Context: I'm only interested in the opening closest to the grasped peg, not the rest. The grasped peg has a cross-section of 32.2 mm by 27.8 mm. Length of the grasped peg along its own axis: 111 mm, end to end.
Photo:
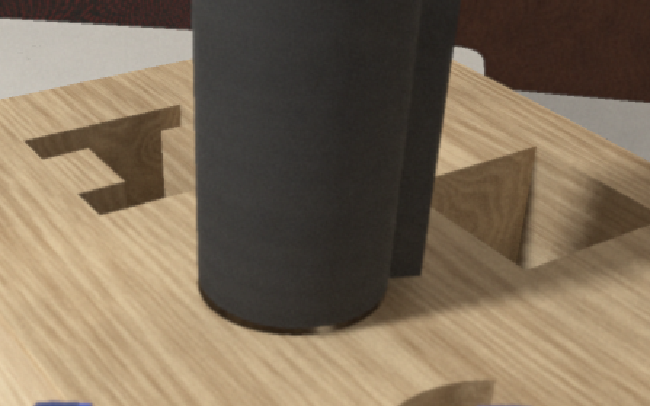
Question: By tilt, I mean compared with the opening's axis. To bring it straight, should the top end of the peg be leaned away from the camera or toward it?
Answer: Lean it 2 degrees away from the camera.
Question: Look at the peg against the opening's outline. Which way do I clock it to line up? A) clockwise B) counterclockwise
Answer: B
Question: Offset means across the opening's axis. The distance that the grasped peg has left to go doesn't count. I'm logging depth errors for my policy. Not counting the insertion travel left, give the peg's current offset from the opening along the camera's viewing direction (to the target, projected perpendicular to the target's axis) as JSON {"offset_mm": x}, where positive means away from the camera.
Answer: {"offset_mm": -1}
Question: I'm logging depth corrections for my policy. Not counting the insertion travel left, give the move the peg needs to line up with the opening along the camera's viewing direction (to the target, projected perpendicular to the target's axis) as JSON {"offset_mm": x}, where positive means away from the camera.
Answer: {"offset_mm": 1}
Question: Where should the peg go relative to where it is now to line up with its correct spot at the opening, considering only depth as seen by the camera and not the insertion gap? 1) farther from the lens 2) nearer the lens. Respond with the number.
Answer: 1
